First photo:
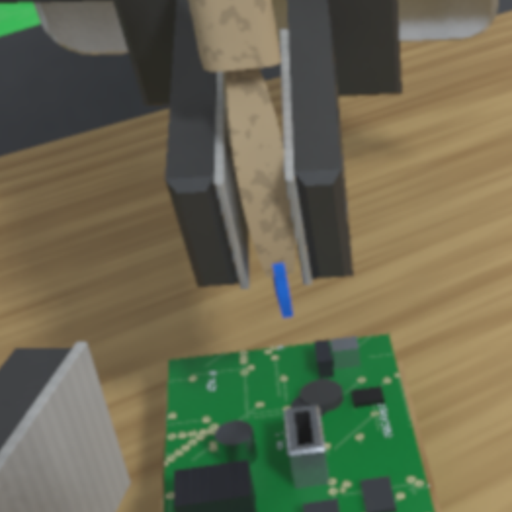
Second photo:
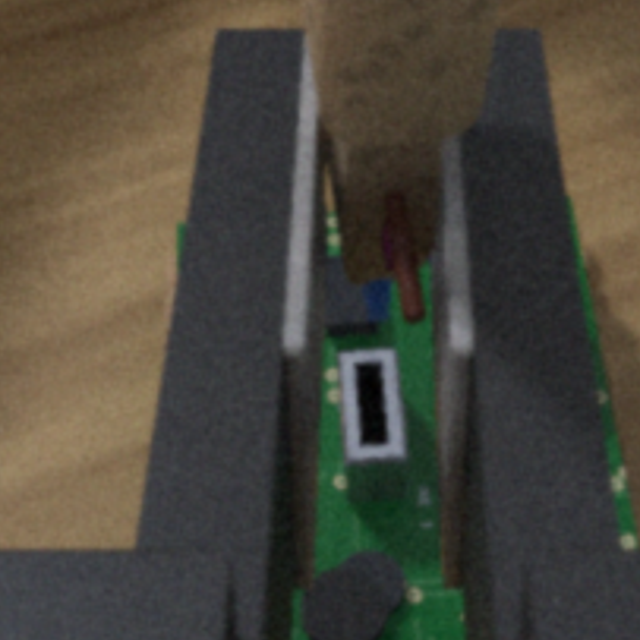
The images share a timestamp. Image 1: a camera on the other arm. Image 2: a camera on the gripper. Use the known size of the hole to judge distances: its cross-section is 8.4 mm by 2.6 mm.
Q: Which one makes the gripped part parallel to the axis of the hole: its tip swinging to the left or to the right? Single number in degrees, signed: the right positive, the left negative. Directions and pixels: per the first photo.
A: -1.3

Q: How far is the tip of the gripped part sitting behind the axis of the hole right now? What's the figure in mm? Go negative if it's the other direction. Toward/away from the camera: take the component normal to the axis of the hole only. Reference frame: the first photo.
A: +1.5

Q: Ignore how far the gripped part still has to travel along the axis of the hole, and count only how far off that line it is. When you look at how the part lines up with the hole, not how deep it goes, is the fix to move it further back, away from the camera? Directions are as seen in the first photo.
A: No

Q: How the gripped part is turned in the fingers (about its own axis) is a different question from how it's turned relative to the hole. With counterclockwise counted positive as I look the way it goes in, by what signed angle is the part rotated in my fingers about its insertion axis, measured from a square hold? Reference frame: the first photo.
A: 8.8°

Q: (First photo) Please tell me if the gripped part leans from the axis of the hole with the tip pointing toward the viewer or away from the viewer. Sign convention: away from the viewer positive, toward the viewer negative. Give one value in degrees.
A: -9.7

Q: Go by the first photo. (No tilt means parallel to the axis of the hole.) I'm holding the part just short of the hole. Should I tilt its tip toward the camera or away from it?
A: Away from the camera.
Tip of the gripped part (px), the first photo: x=285, y=309
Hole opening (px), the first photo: x=303, y=427
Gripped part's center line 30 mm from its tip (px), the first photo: x=246, y=93
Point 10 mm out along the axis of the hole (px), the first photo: x=295, y=376
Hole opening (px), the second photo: x=371, y=402
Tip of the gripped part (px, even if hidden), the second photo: x=370, y=281
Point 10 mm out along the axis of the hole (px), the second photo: x=370, y=341
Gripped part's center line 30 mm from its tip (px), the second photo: x=384, y=67
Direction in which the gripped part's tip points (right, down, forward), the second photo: [-0.03, 0.48, 0.87]
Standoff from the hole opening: 20.9 mm
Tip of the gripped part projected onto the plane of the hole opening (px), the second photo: x=373, y=418
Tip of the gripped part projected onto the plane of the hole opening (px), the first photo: x=302, y=421
